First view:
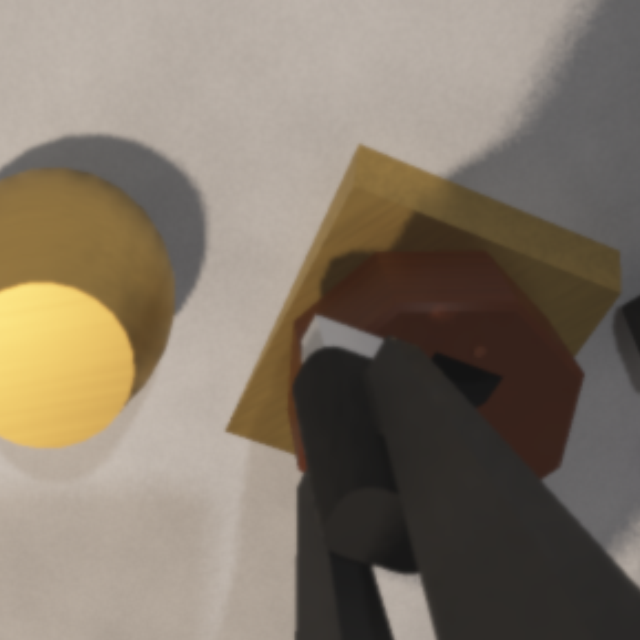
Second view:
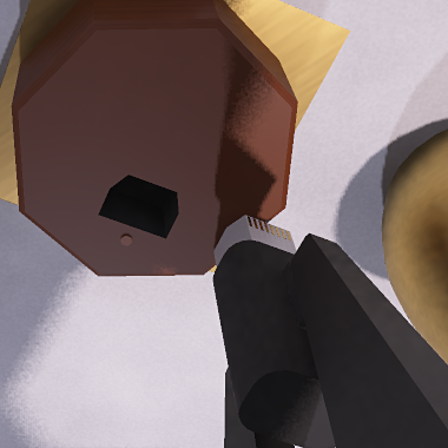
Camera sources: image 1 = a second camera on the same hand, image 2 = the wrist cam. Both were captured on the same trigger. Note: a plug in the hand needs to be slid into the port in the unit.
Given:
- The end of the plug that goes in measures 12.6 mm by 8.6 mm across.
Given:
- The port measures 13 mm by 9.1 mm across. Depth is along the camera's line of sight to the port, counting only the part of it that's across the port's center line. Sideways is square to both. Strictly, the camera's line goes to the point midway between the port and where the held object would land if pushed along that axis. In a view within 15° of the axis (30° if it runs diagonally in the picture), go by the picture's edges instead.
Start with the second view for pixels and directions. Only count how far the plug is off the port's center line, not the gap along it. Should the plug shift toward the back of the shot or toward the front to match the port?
Toward the front
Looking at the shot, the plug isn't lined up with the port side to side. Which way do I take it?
Left
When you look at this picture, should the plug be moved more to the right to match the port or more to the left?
left
